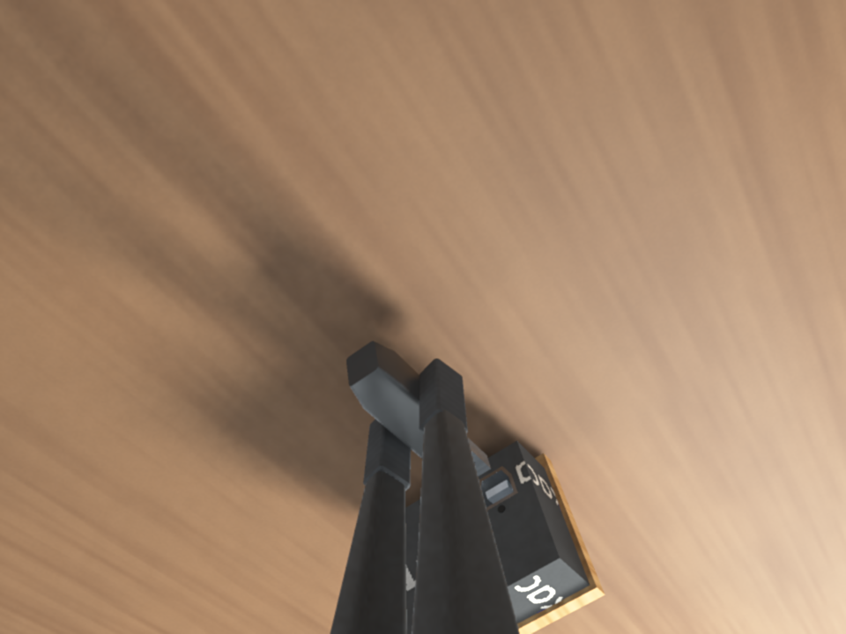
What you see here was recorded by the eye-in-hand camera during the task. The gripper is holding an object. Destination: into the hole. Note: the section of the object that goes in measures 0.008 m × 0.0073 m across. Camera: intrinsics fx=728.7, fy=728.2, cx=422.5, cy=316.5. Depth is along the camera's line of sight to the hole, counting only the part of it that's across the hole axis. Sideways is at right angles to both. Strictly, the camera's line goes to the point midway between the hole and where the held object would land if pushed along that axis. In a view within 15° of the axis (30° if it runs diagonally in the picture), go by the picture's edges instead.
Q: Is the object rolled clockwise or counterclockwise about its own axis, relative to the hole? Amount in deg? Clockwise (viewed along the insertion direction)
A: 0°

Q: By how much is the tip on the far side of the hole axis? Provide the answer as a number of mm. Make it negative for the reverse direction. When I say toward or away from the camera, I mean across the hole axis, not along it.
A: 1.2

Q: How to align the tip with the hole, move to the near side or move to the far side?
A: Near side

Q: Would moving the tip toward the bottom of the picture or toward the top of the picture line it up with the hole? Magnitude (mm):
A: 0.6 mm down
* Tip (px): (474, 466)
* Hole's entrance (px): (495, 487)
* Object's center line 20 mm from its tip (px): (428, 424)
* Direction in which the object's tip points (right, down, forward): [0.57, 0.60, 0.55]
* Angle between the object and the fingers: 77°
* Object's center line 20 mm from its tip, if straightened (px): (428, 424)
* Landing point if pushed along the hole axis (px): (494, 483)
